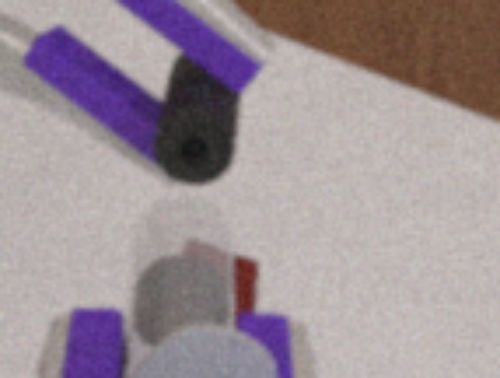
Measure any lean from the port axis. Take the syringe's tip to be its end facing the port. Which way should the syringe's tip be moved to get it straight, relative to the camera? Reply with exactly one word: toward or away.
away
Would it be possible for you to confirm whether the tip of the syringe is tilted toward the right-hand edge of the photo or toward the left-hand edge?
It is tilted toward the left-hand edge.
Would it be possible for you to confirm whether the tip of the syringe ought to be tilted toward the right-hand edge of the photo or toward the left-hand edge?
It ought to be tilted toward the right-hand edge.
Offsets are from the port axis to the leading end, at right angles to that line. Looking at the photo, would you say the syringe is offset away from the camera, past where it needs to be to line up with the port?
Yes
